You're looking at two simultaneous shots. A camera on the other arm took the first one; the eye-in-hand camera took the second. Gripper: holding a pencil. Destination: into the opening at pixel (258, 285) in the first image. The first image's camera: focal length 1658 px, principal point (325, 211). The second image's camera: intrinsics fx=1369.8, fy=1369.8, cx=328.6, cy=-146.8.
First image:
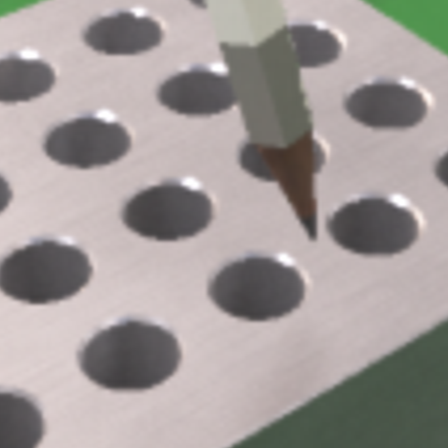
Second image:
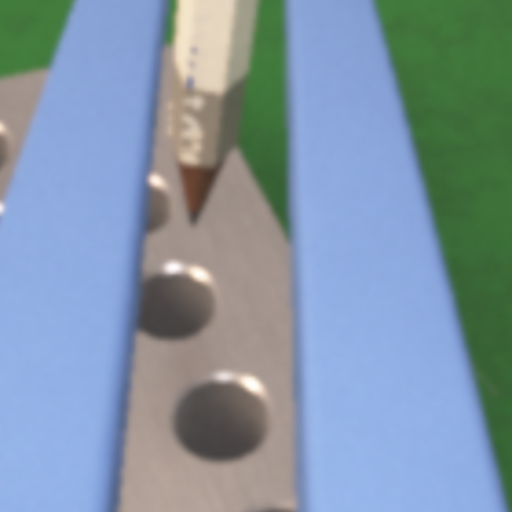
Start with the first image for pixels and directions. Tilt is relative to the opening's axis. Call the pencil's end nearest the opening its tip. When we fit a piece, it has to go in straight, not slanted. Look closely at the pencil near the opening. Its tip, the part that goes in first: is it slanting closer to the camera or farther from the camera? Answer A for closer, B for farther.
B
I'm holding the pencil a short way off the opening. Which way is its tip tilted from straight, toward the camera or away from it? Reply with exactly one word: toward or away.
away
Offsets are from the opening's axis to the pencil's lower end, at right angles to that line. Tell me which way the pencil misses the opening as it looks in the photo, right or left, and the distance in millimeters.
Right, 7.5 millimeters
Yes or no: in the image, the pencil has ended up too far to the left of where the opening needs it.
No
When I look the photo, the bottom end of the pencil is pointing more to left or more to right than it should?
right
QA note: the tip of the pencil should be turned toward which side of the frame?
Left
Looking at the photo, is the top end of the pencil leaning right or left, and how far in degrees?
Left, 12°
